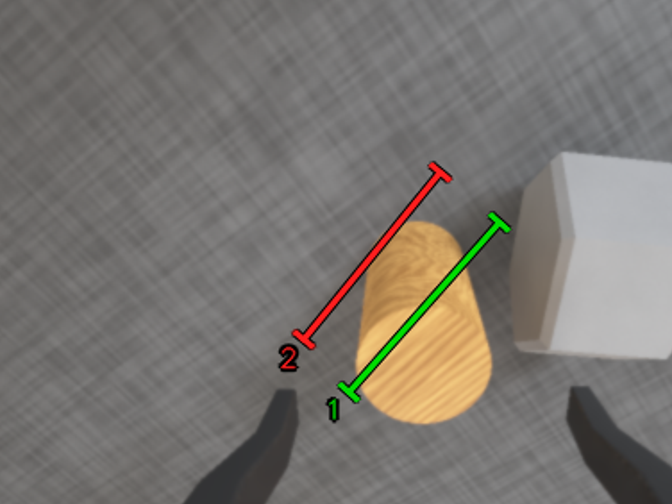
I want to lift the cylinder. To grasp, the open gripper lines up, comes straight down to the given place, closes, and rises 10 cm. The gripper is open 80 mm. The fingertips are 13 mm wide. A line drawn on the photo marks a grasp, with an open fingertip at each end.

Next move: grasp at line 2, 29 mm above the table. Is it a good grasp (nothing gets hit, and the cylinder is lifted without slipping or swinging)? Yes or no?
No
